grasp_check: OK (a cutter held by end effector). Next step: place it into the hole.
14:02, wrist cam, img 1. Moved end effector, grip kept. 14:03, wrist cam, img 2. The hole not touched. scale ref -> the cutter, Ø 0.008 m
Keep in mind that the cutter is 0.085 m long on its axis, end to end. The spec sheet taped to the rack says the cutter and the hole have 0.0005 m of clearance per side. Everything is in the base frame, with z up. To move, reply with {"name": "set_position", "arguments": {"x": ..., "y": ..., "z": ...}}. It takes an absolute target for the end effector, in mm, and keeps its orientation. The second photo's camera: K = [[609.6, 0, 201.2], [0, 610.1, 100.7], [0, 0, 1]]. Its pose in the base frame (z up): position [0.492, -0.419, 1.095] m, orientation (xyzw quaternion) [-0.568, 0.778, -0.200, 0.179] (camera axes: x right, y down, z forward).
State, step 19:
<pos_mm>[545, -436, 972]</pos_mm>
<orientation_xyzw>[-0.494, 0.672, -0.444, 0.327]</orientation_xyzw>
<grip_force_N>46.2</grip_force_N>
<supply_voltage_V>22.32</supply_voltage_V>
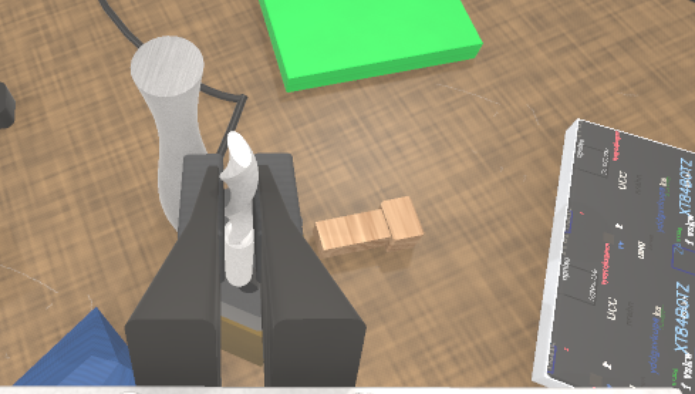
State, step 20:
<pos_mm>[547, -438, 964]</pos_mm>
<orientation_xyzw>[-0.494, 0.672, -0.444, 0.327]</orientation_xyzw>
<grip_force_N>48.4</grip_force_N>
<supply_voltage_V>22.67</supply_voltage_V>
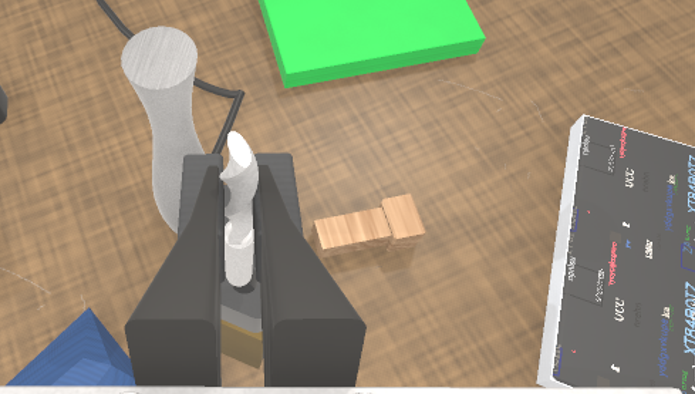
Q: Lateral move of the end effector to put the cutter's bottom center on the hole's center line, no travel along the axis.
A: {"name": "set_position", "arguments": {"x": 547, "y": -440, "z": 964}}

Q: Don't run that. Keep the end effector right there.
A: {"name": "set_position", "arguments": {"x": 547, "y": -438, "z": 964}}

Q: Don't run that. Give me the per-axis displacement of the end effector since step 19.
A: [2, -2, -8]
